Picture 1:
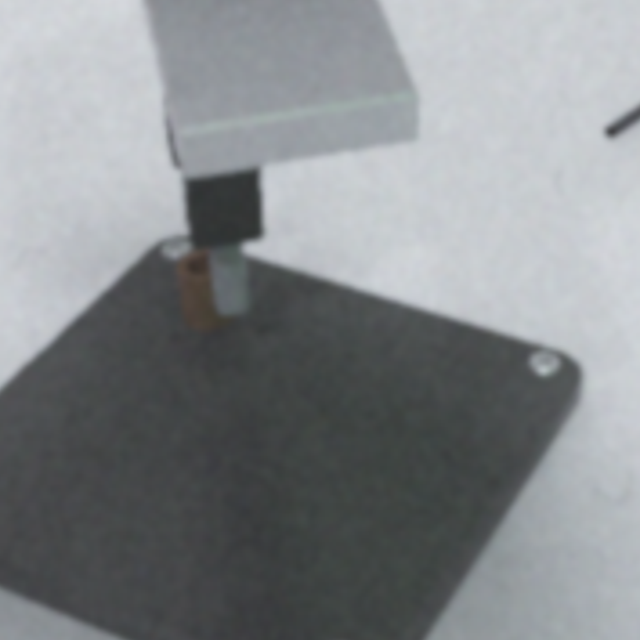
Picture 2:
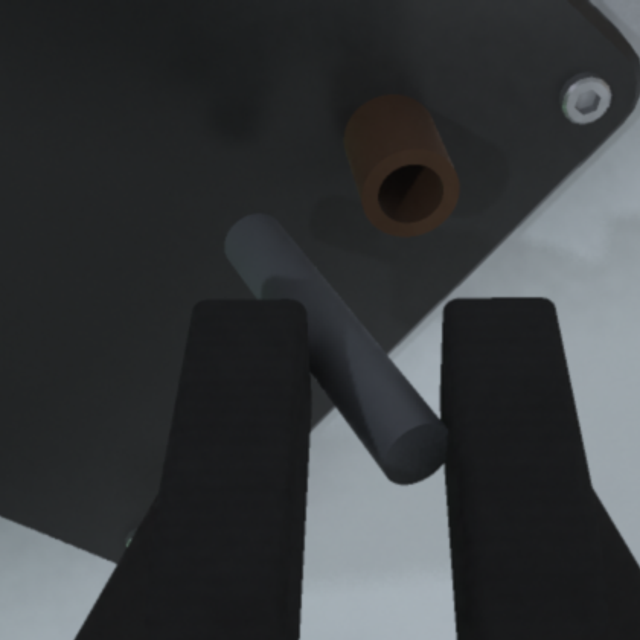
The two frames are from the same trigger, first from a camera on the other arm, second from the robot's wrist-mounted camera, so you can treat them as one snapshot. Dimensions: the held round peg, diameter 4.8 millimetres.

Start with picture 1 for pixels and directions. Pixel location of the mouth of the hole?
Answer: x=203, y=264
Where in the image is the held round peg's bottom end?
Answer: x=234, y=307
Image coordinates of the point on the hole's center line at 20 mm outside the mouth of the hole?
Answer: x=191, y=150
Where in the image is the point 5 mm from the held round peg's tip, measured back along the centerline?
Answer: x=229, y=274
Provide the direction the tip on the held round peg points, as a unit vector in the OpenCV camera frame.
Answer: [0.09, 0.96, 0.27]
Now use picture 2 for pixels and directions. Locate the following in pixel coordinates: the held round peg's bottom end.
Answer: x=254, y=241
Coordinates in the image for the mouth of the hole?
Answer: x=410, y=194
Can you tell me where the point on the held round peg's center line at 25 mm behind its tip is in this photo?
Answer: x=403, y=434
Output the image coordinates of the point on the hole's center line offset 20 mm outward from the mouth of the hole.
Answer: x=469, y=350
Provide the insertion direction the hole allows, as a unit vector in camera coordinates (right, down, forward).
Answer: [-0.19, -0.65, 0.74]
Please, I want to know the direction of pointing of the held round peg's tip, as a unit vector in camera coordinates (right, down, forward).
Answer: [-0.46, -0.58, 0.67]
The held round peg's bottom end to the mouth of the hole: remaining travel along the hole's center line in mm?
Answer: 0.8 mm
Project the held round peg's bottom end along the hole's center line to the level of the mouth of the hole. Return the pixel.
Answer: x=253, y=235
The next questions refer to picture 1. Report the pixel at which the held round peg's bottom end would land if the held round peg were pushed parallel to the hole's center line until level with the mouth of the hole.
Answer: x=234, y=312
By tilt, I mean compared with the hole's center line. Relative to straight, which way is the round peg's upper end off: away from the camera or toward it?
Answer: Its upper end is off away from the camera.
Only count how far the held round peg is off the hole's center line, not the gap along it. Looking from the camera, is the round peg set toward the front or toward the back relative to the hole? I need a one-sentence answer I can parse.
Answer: It is set toward the front.
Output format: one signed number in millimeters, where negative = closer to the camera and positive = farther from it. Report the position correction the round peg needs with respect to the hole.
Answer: 12.1
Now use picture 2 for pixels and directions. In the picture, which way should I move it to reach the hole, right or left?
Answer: right
